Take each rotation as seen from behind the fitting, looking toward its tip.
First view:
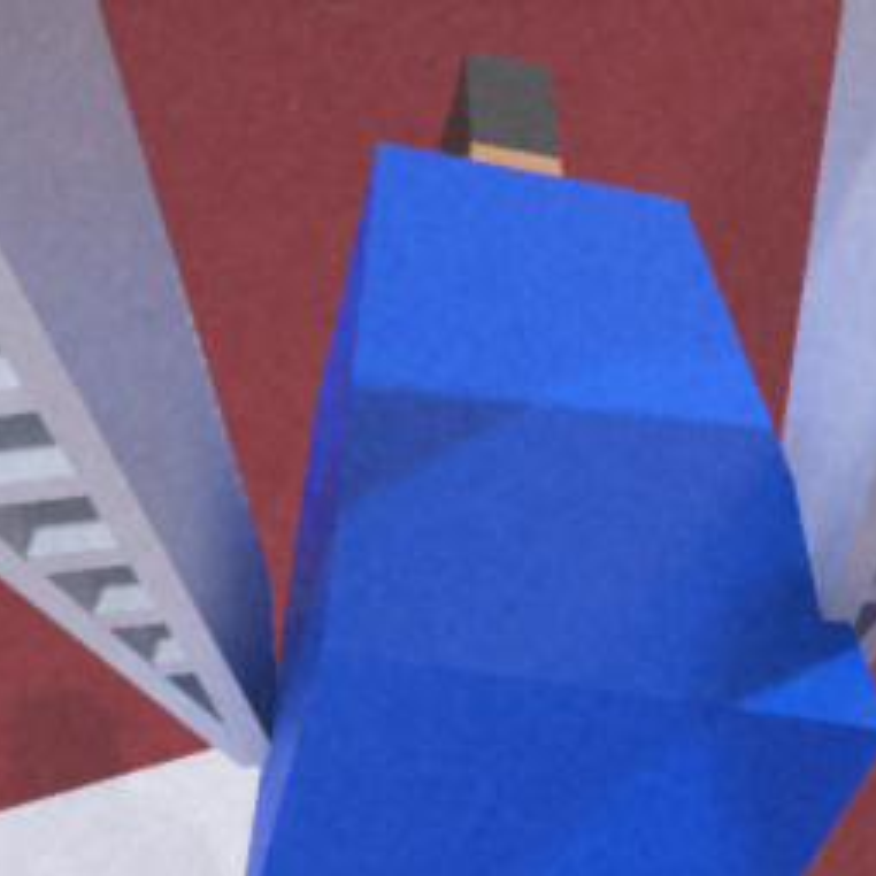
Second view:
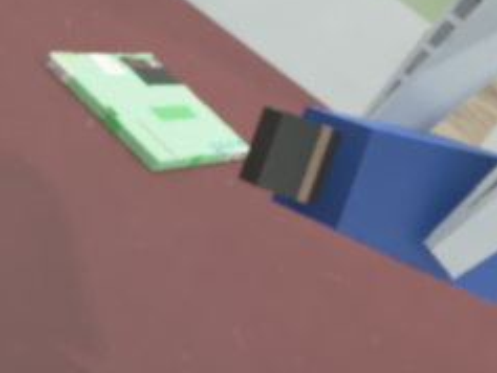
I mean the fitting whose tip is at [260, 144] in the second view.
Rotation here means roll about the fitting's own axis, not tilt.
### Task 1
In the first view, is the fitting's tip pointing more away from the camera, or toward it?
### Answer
Away
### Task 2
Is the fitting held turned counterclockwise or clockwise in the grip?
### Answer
Clockwise
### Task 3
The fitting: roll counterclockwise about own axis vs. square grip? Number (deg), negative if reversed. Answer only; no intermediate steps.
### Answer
-19
